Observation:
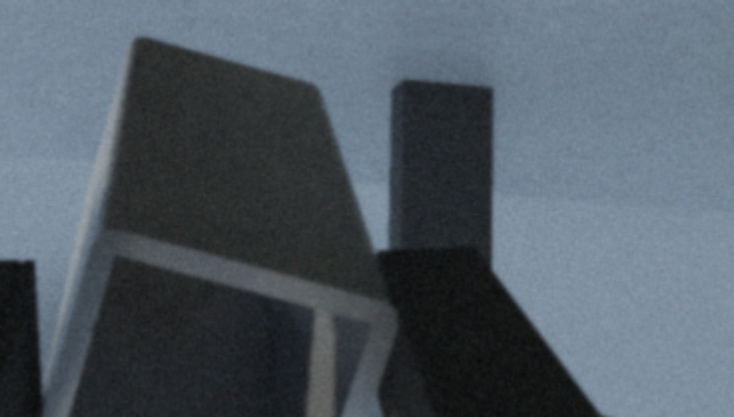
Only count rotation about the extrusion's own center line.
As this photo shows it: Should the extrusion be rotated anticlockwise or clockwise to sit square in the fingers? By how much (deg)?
18° anticlockwise
